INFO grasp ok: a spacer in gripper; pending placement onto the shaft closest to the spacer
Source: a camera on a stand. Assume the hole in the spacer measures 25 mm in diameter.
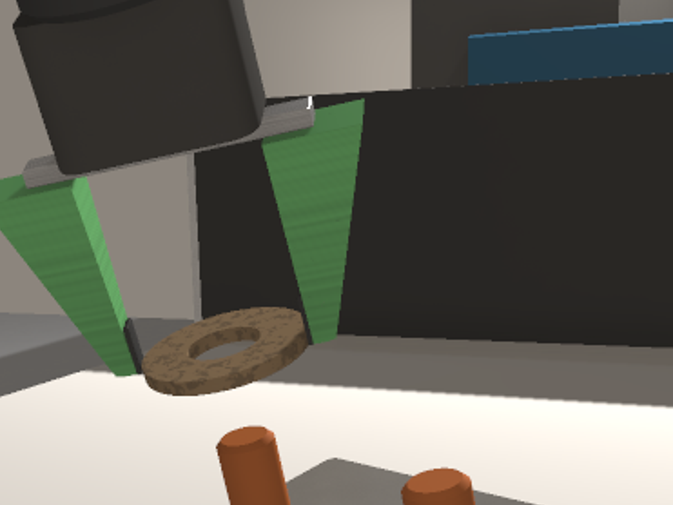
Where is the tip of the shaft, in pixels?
(243, 435)

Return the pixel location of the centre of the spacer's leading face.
(227, 357)

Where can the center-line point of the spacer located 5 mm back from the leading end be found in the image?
(223, 343)

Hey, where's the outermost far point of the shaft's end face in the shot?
(242, 427)

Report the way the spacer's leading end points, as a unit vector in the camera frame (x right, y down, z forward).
[0.28, 0.86, 0.43]

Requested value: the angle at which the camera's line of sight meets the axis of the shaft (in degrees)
69°

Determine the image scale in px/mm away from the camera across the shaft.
1.1

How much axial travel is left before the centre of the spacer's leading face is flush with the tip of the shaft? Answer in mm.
25.7 mm

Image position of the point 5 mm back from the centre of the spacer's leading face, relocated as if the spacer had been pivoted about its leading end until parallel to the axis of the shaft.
(224, 343)

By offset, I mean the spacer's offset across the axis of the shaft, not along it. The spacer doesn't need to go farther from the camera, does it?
No, it doesn't.

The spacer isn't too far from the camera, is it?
Yes, it is.

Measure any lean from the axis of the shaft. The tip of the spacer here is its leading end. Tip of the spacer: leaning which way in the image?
Right

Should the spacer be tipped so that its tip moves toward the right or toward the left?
Its tip should move toward the left.

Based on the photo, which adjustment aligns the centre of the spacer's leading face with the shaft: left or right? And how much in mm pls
Left, 0.6 mm

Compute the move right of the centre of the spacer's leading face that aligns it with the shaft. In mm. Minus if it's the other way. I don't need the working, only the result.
-0.6

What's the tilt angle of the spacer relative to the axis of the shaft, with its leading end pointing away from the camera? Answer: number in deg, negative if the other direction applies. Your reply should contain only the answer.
3

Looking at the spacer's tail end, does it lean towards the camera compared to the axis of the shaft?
Yes
